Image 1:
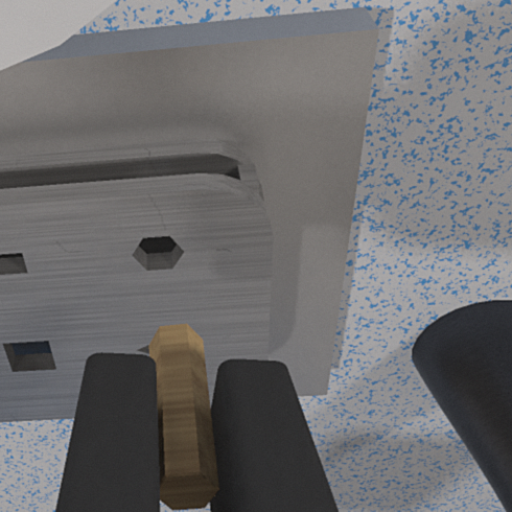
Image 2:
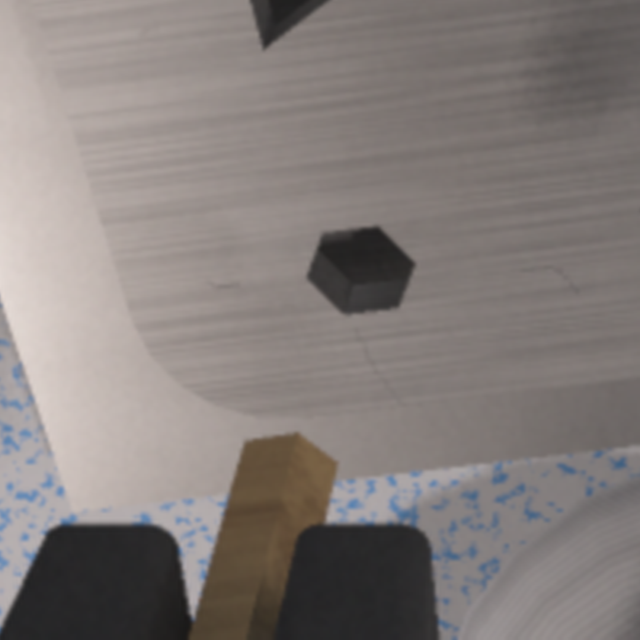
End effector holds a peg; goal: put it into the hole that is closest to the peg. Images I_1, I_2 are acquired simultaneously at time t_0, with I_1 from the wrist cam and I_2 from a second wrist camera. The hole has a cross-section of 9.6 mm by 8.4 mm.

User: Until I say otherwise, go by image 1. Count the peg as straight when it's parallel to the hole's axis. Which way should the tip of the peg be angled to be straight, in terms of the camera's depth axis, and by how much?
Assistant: Toward the camera, 7°
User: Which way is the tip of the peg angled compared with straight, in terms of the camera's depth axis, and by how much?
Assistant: Away from the camera, 7°
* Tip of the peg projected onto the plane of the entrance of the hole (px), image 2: (341, 299)
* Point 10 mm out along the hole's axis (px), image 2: (338, 340)
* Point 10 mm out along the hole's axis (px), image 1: (159, 294)
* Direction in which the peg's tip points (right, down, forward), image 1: [0.02, -0.53, 0.85]
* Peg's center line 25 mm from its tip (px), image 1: (185, 487)
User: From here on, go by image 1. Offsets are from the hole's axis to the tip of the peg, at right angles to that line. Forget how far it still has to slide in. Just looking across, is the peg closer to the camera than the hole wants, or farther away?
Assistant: closer
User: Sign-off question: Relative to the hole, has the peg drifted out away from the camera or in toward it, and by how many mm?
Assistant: In toward the camera, 3 mm
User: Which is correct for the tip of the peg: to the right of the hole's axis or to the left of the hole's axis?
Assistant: Right
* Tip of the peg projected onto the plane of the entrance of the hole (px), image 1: (169, 242)
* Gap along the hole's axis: 22 mm
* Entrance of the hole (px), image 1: (158, 253)
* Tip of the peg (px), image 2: (286, 468)
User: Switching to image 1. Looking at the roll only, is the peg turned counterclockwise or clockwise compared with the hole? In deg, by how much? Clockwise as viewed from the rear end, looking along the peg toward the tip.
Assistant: Counterclockwise, 3°
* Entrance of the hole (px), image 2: (360, 270)
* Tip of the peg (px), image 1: (175, 341)
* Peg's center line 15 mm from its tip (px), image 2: (245, 630)
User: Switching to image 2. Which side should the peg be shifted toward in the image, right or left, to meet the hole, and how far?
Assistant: Right, 1 mm
